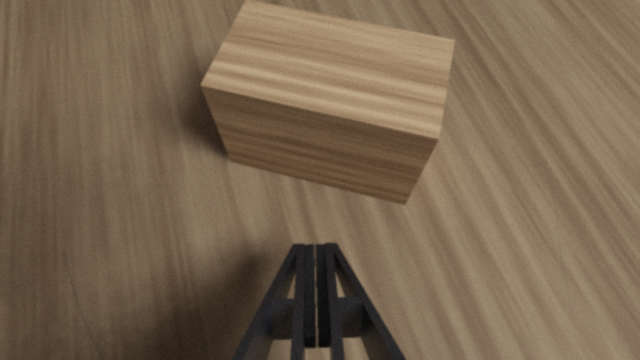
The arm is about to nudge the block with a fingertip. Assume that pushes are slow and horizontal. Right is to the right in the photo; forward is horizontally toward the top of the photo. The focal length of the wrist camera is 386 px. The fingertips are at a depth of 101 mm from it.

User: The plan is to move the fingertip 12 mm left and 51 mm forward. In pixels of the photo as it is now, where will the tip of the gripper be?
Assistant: [278, 94]

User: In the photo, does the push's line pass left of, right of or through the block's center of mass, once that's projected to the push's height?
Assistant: Left of it

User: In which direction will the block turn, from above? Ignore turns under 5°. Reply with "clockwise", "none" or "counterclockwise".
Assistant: clockwise

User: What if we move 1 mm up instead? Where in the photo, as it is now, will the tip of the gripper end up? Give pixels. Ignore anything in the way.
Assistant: [314, 248]

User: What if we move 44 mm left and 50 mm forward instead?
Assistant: [177, 96]
